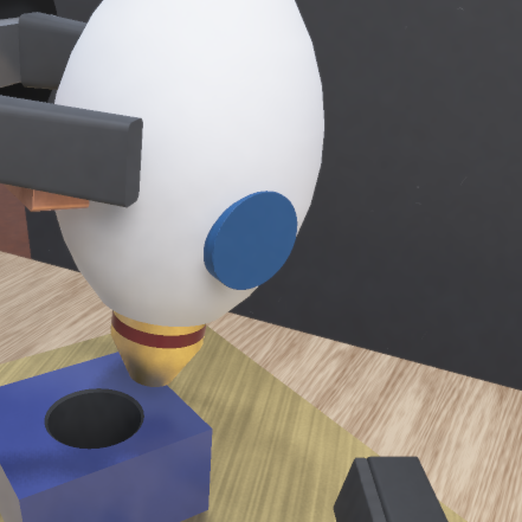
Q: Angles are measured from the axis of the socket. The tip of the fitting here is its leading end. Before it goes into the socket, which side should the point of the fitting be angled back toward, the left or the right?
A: It should be angled back toward the right.
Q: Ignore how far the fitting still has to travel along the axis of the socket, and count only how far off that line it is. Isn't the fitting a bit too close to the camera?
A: No
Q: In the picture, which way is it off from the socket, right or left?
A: right
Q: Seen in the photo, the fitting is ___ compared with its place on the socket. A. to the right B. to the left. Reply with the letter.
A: A
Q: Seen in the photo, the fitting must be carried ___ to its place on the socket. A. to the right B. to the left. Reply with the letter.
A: B
